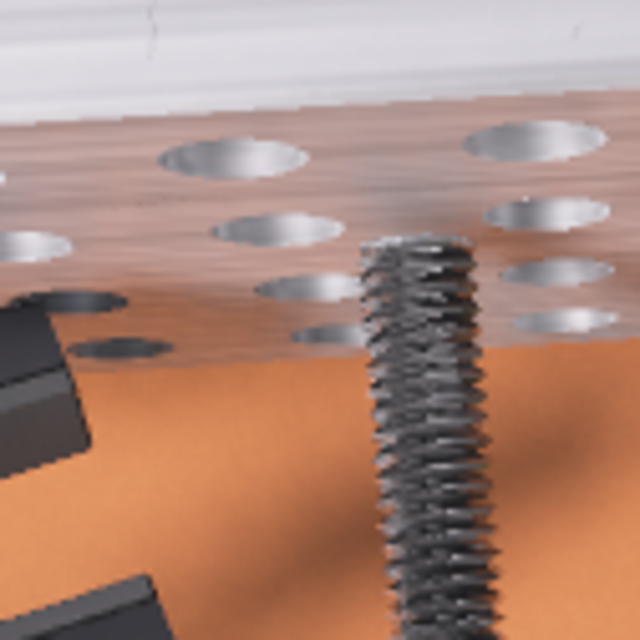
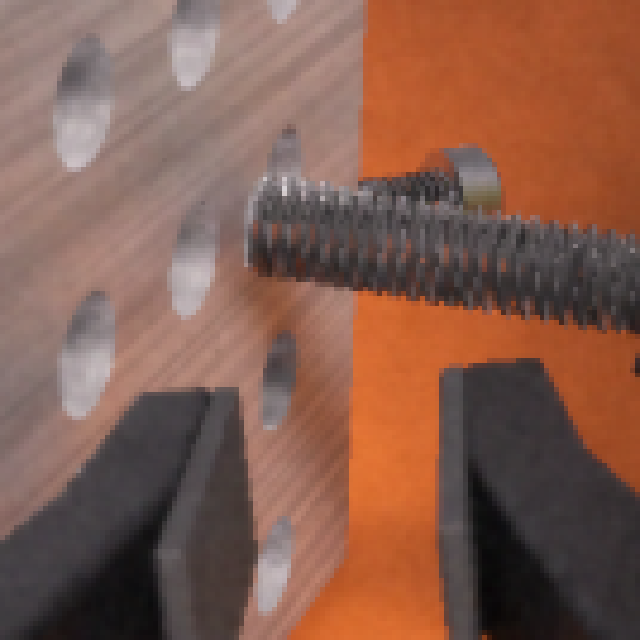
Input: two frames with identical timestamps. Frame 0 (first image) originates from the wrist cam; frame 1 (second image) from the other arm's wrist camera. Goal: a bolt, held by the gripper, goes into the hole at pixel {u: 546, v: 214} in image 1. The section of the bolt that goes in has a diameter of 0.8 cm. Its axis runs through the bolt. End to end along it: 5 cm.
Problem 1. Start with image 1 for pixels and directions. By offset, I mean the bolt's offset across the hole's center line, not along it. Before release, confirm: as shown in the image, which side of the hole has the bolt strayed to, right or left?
Left
